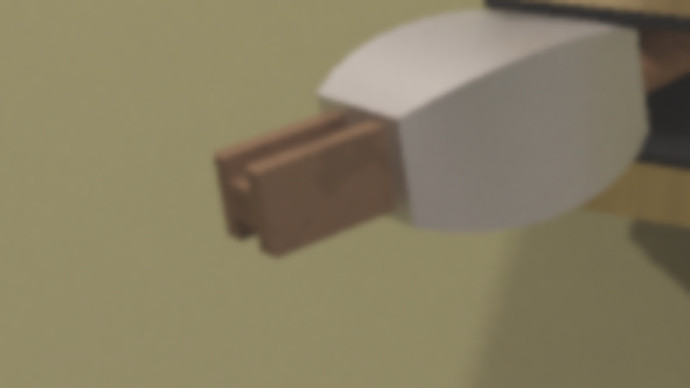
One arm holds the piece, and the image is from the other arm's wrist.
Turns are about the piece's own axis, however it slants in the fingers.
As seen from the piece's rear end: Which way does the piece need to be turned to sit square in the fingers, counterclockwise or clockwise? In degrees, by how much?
counterclockwise, 11°

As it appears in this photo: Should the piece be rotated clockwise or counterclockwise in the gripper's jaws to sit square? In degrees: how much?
clockwise, 11°
